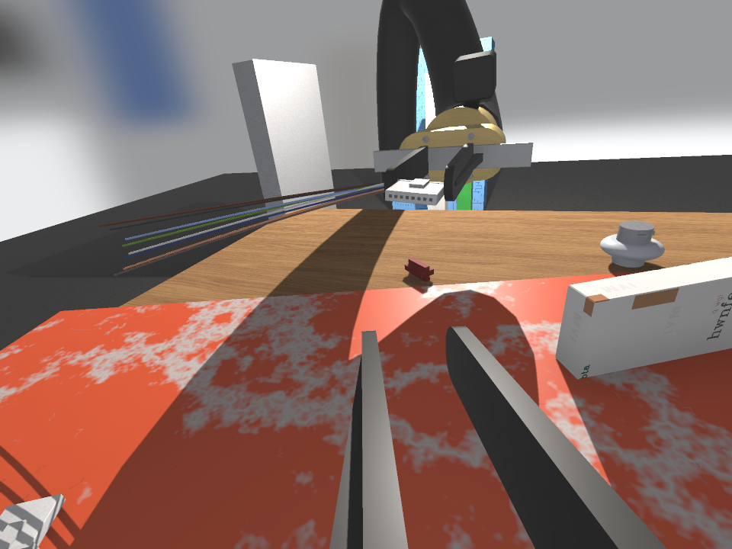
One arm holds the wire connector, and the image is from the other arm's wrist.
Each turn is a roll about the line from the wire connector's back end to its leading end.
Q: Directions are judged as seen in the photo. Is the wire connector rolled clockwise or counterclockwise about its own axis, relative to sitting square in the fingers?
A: Clockwise
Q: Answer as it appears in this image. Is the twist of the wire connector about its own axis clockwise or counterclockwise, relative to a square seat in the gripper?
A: Clockwise
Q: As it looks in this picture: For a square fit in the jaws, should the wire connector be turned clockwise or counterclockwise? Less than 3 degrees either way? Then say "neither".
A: Counterclockwise
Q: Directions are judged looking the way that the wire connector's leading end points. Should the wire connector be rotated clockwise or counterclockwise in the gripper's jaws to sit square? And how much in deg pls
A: Clockwise, 6 degrees
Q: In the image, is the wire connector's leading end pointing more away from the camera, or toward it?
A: Toward
